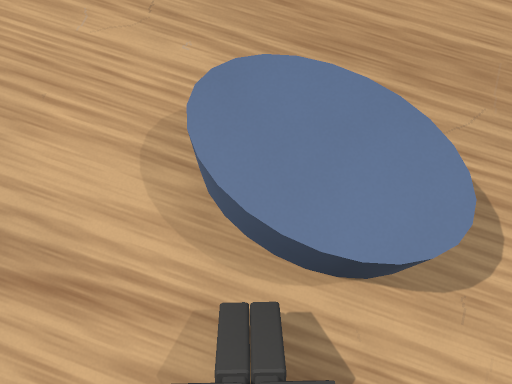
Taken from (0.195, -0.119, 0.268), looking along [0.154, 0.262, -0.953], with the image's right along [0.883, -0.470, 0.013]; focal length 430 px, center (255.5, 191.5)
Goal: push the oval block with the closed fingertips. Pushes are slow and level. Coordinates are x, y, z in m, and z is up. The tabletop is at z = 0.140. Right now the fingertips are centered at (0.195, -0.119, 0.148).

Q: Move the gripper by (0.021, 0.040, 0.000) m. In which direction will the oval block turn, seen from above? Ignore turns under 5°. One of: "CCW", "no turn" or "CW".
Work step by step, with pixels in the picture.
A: The push goes from (249, 328) to (247, 168).
In the picture, it goes mostly up.
The center of mass is at (317, 171). Projected to the push's height, it's at (314, 180).
The push's line passes left of the center of mass.
Pushing up, left of the center of mass, turns it clockwise.
Answer: CW

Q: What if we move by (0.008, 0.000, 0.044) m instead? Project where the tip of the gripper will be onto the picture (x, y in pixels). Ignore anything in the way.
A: (291, 305)
